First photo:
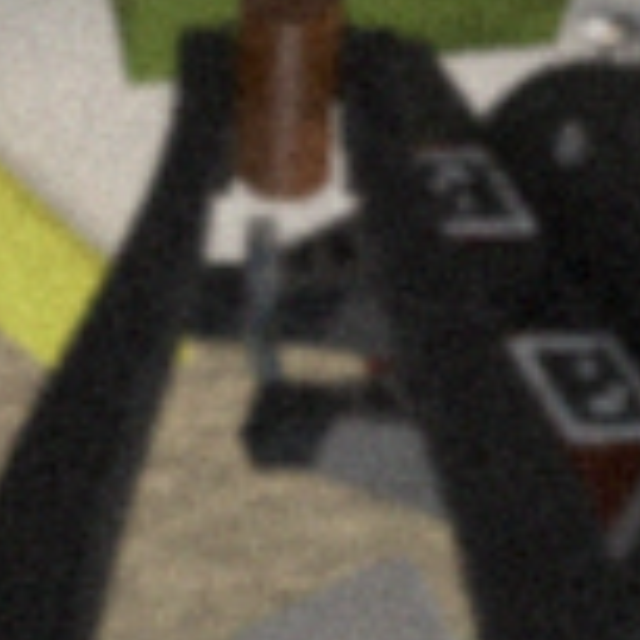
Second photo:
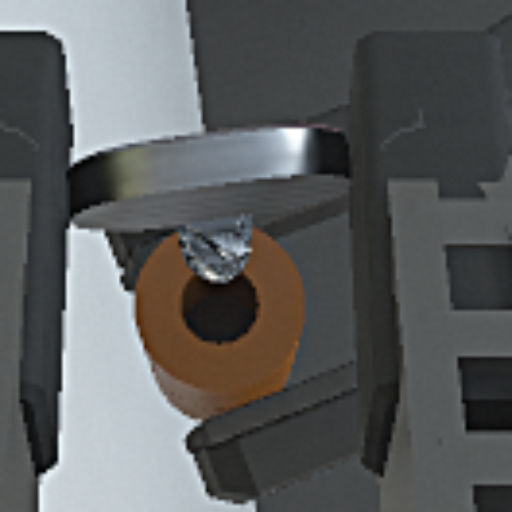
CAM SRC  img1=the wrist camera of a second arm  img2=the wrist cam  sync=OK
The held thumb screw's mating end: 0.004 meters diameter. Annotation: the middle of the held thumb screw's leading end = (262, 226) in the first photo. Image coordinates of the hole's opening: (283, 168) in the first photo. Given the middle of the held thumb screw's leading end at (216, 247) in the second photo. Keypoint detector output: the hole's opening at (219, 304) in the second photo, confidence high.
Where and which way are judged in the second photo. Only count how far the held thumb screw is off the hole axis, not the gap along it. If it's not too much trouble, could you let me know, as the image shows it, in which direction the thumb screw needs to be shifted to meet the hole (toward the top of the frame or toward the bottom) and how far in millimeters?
Toward the bottom of the frame, 2 mm
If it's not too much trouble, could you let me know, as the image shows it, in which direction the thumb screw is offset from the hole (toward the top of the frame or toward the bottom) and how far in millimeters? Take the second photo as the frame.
Toward the top of the frame, 2 mm
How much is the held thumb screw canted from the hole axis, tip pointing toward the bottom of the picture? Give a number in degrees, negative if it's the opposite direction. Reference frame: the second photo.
-1
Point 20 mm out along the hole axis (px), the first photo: (277, 298)
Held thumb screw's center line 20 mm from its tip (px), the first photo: (261, 347)
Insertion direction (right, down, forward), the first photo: [0.04, -0.78, -0.62]
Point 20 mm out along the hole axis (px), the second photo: (217, 245)
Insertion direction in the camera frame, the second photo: [0.01, 0.23, 0.97]
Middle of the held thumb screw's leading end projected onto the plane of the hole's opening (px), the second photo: (217, 271)
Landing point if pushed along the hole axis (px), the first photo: (264, 172)
